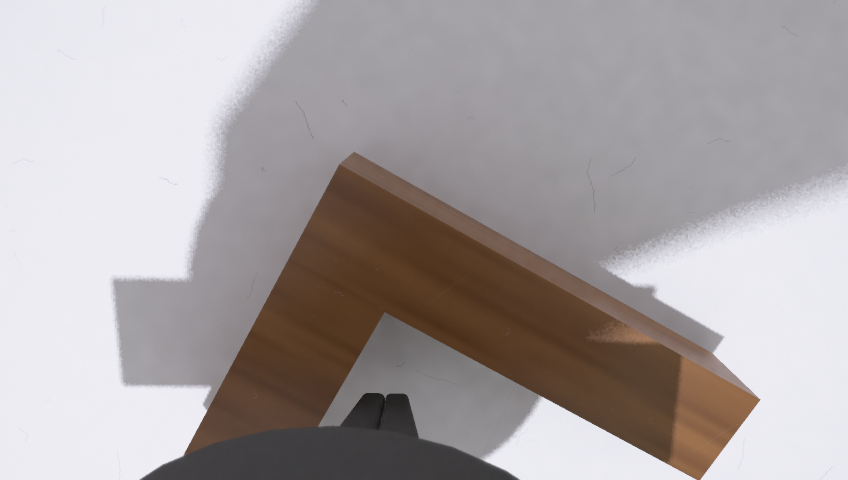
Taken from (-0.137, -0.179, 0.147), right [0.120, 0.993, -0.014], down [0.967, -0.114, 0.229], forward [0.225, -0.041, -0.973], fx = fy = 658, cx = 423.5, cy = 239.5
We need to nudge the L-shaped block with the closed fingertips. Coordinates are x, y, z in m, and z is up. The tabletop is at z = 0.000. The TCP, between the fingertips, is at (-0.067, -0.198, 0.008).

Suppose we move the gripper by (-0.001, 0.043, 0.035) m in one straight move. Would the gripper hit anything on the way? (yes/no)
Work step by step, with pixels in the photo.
Path of the gripper's tip: (385, 403) to (610, 467)
Height above the table: 0.008 m to 0.043 m
Nothing is in the way.
Answer: no

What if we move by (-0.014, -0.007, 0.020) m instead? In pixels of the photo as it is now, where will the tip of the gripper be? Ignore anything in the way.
(332, 389)

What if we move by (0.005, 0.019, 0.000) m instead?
(467, 413)

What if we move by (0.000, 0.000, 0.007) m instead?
(383, 417)

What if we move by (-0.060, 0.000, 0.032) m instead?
(322, 161)

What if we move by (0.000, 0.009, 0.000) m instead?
(423, 399)

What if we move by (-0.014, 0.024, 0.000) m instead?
(481, 335)
